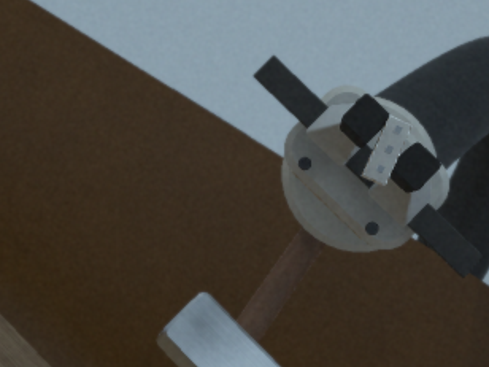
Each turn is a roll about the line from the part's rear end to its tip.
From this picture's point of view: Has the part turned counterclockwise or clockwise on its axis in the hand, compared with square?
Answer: counterclockwise

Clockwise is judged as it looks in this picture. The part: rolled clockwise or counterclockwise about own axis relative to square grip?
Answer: counterclockwise

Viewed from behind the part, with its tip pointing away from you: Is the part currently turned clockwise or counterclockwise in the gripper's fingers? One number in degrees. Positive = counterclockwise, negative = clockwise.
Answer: -20
